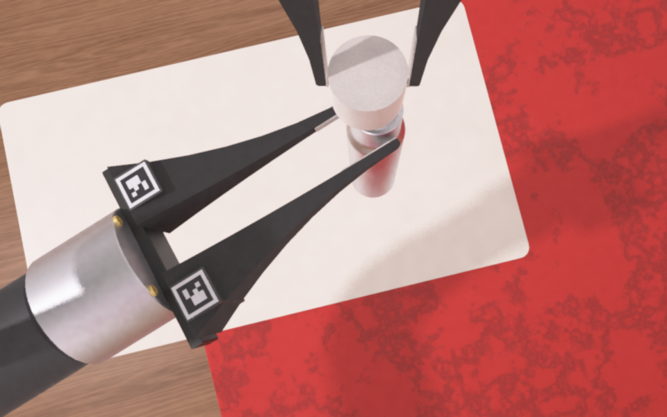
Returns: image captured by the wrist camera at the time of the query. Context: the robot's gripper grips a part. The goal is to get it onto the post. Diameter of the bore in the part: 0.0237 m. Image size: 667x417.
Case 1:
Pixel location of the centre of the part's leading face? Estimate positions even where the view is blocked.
(367, 96)
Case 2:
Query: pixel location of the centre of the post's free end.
(376, 109)
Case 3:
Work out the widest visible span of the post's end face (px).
52
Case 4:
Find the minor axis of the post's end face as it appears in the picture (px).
48
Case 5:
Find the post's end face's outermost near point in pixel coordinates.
(376, 133)
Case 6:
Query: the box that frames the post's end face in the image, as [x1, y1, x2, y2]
[351, 85, 402, 133]
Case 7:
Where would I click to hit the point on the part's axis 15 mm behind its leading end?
(367, 79)
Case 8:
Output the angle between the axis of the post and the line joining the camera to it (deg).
22
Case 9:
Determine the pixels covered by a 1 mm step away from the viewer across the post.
2.2
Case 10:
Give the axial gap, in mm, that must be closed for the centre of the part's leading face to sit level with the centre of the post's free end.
25.9 mm
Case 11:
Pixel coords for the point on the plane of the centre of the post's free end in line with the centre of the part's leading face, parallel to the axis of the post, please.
(367, 121)
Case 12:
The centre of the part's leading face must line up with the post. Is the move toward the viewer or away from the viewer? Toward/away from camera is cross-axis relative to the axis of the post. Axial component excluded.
Away
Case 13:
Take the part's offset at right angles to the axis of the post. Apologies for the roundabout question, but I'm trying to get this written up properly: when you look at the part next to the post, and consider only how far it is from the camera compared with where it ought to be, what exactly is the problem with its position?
It's too close to the camera
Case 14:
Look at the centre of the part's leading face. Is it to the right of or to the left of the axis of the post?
Left
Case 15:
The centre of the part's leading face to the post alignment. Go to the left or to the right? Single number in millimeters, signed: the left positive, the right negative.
-3.9
